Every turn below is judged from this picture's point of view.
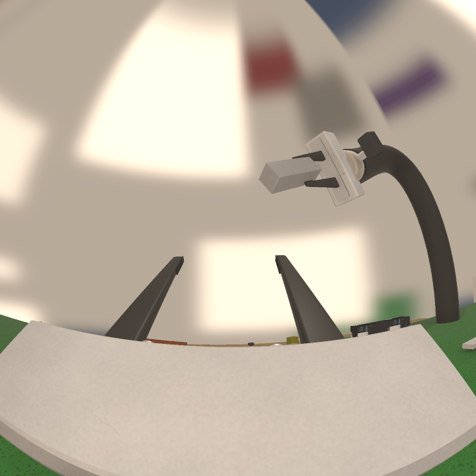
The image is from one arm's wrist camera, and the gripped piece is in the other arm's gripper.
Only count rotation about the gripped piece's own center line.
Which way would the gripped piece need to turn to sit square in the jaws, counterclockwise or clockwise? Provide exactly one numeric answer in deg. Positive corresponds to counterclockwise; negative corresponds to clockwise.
-21
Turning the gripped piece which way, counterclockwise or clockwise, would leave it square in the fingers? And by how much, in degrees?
21° clockwise
